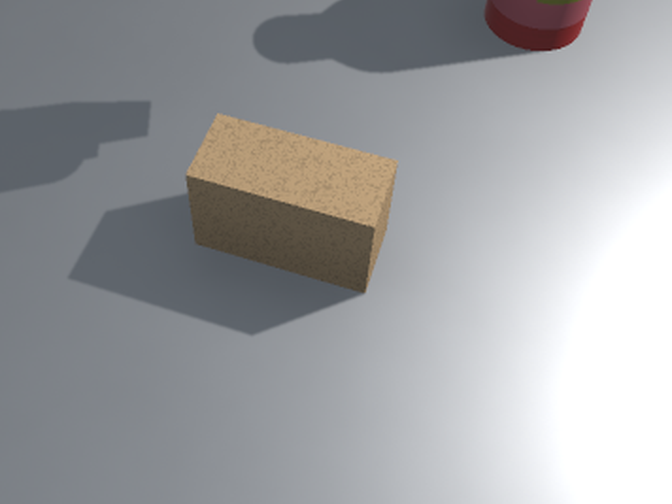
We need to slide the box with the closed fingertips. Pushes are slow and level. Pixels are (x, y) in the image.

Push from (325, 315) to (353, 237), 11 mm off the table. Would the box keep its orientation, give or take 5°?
No.
